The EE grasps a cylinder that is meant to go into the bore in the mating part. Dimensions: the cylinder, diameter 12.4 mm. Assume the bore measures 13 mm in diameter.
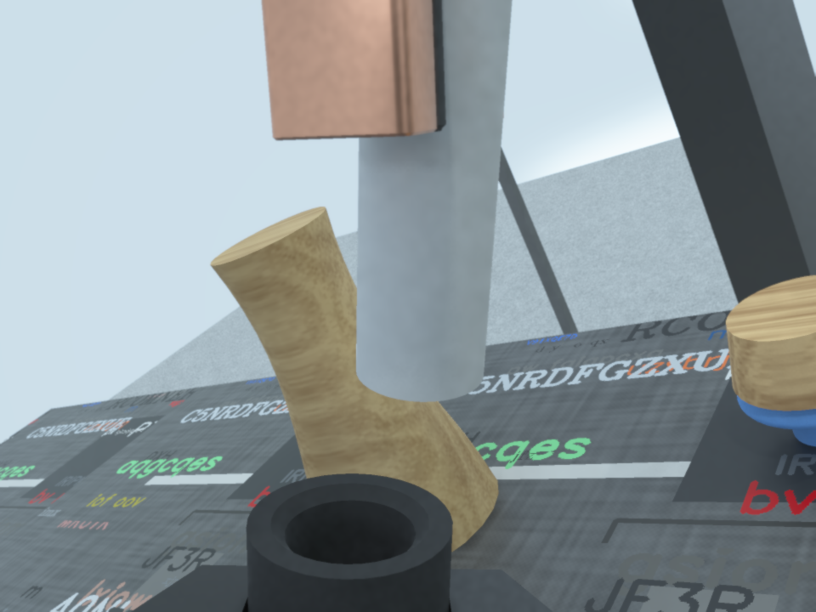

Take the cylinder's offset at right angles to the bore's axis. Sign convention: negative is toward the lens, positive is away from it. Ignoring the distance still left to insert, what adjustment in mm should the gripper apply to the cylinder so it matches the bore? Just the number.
-2.6

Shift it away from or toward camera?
Toward

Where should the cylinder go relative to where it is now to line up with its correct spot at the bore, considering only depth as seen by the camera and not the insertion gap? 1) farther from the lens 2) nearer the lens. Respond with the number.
2

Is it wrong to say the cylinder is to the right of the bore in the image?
No

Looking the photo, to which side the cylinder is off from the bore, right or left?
Right

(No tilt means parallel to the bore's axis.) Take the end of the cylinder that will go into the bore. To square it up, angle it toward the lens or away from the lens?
Toward the lens
